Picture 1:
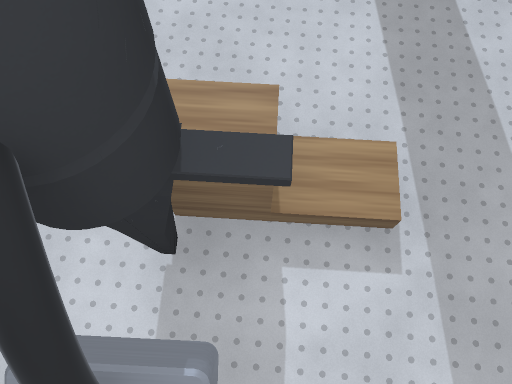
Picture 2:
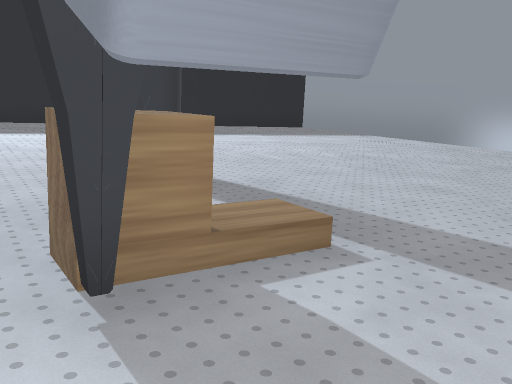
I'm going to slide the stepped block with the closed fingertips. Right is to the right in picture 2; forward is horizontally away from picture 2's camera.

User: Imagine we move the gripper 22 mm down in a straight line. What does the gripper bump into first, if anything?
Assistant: The table
